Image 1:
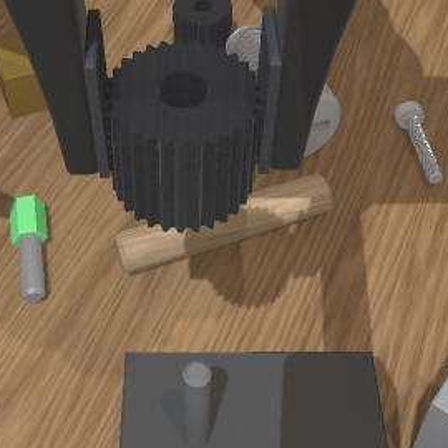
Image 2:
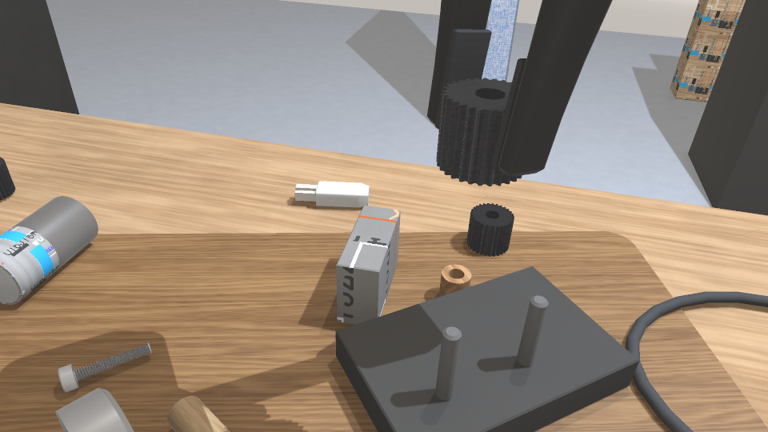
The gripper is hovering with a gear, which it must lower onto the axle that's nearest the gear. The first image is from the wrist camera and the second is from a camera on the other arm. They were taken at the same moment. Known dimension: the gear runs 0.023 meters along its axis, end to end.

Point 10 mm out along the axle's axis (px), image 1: (197, 351)
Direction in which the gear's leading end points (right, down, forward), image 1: [-0.02, 0.72, 0.70]
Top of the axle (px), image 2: (452, 331)
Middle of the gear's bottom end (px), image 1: (183, 176)
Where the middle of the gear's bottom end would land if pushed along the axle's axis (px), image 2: (455, 336)

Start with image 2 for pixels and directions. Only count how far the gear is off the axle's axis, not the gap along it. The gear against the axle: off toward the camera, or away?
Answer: toward the camera
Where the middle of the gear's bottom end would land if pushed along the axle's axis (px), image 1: (186, 370)
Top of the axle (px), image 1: (197, 371)
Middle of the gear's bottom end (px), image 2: (480, 164)
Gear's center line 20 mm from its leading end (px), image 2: (488, 102)
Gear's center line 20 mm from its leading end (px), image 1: (183, 101)
